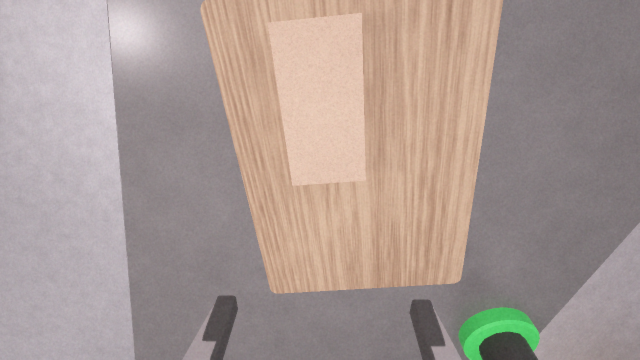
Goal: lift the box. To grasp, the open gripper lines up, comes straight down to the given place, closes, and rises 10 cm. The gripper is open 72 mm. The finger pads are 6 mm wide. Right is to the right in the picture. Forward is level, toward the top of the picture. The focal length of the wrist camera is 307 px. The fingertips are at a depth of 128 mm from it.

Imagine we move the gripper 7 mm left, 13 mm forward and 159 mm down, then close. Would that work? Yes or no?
No

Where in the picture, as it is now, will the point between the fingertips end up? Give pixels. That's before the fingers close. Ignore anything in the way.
(317, 138)
